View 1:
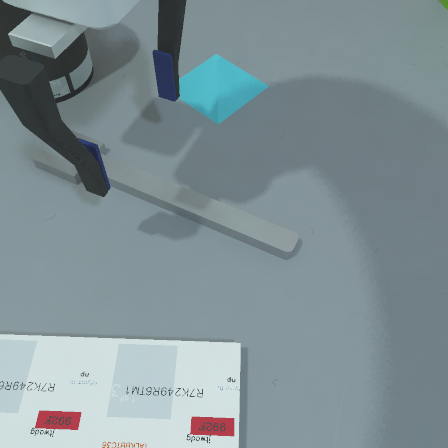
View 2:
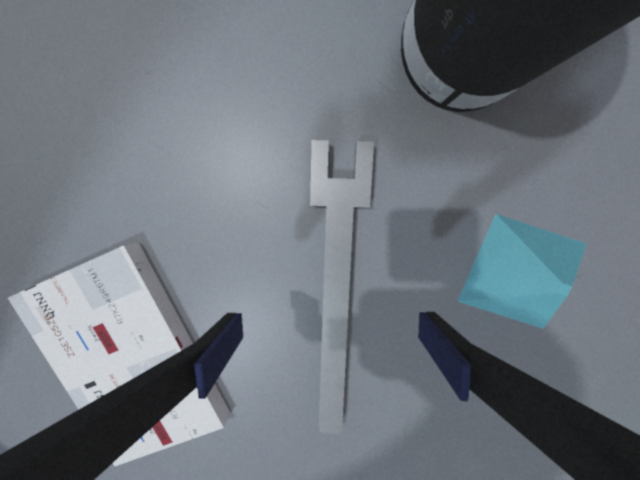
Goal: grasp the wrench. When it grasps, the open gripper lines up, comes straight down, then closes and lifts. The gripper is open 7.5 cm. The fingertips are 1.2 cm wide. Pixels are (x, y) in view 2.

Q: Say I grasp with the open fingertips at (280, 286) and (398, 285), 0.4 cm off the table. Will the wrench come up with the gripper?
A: Yes.
